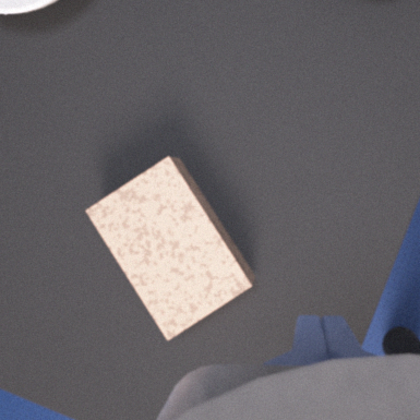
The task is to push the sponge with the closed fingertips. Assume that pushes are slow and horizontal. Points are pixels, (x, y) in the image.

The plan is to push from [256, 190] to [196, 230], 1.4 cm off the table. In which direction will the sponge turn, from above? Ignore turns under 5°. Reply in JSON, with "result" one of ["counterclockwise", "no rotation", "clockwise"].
{"result": "no rotation"}
